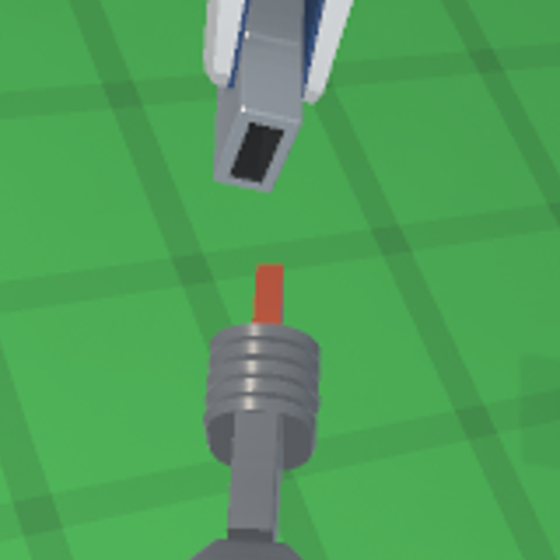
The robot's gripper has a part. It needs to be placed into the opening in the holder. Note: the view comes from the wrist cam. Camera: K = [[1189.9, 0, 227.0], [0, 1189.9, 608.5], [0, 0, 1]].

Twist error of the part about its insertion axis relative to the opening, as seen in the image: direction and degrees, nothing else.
counterclockwise 17°

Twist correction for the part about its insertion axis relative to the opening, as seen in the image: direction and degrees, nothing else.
clockwise 17°

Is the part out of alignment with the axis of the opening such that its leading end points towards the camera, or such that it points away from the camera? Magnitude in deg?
Towards, 3 degrees

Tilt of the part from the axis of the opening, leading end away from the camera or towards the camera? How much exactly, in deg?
Towards, 3 degrees

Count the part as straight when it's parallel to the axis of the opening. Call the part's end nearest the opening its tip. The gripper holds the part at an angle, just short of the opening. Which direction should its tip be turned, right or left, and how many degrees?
Left, 2 degrees

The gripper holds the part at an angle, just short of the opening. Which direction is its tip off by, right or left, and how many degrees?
Right, 2 degrees

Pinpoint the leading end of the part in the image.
[270, 284]

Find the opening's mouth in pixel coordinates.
[256, 153]

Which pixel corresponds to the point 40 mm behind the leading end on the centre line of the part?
[252, 550]

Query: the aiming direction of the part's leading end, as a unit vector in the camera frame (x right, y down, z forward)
[0.07, -0.95, 0.29]

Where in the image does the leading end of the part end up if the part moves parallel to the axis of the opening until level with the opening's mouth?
[273, 157]
